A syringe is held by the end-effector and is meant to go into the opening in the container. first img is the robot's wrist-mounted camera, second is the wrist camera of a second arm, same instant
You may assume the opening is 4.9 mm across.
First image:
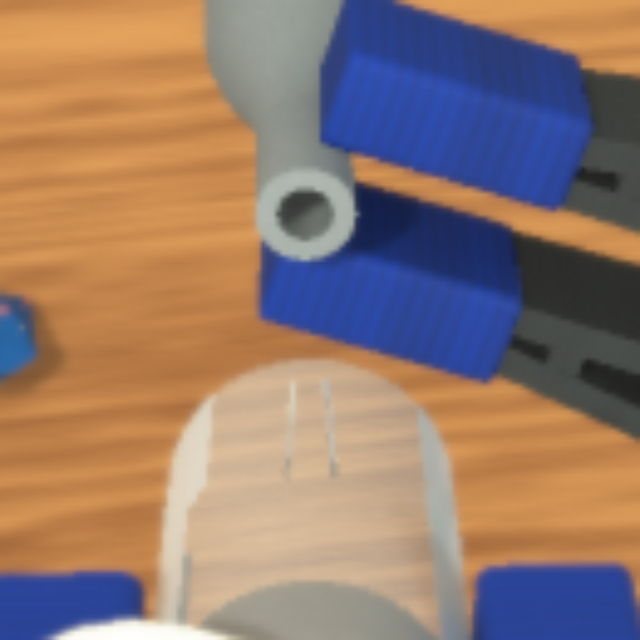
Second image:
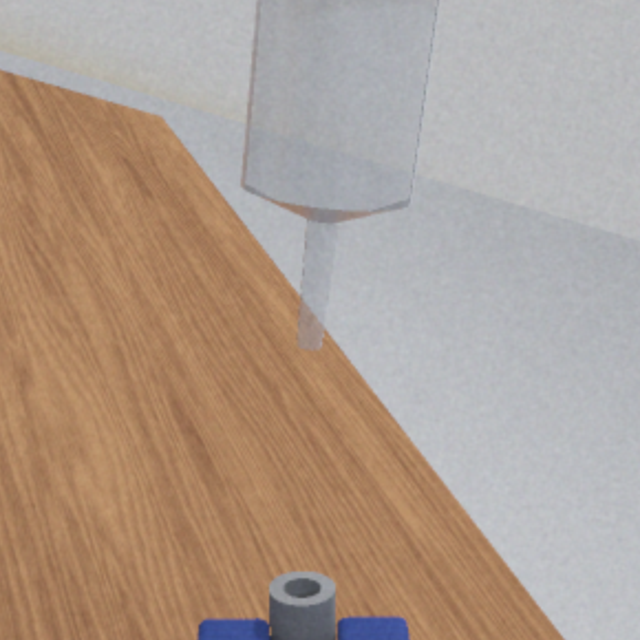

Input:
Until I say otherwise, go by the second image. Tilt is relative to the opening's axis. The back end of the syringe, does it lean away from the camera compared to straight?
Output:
Yes

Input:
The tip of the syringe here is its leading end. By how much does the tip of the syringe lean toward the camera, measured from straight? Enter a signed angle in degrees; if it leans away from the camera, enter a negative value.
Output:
3°

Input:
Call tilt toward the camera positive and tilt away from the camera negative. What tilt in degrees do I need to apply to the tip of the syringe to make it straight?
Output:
-3°

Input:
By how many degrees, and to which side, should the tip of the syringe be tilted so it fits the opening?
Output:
7° to the right

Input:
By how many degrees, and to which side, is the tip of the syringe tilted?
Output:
7° to the left

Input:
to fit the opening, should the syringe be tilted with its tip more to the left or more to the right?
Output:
right

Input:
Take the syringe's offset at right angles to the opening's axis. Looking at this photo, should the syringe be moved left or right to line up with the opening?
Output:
It should be moved left.

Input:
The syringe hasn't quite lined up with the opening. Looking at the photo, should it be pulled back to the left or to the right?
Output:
It should be pulled back to the left.
